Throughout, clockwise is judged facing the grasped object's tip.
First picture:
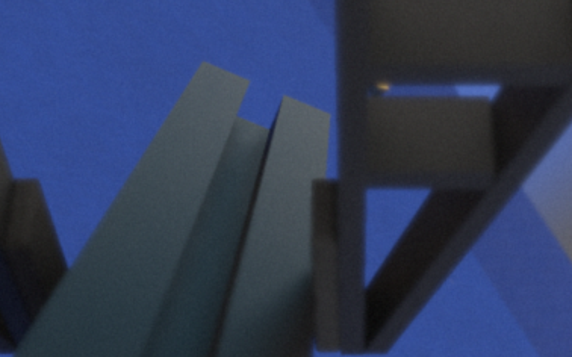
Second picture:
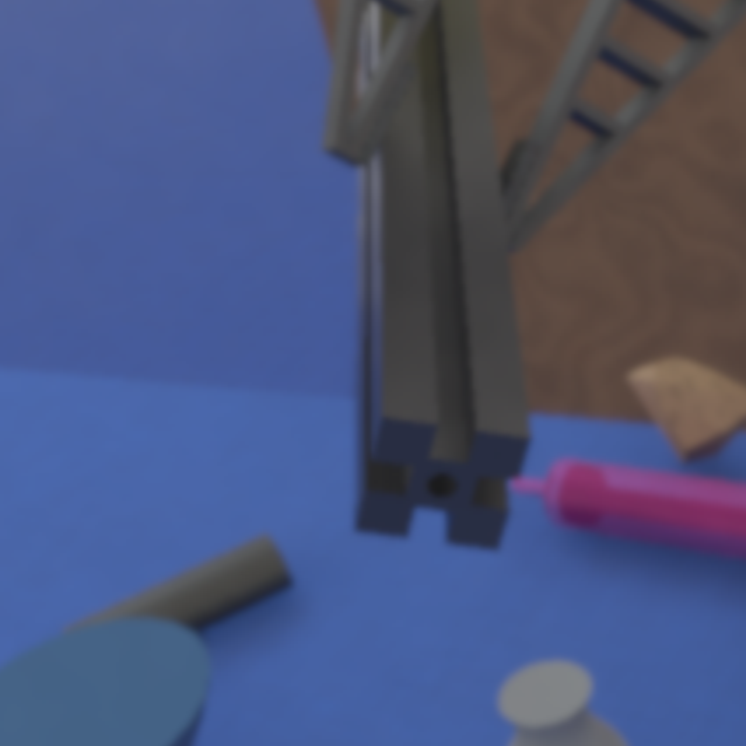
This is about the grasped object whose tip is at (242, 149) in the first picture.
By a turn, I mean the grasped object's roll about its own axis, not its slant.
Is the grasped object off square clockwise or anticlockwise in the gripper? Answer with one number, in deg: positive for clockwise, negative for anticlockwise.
-23

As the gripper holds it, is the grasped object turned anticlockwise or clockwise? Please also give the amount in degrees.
anticlockwise, 23°
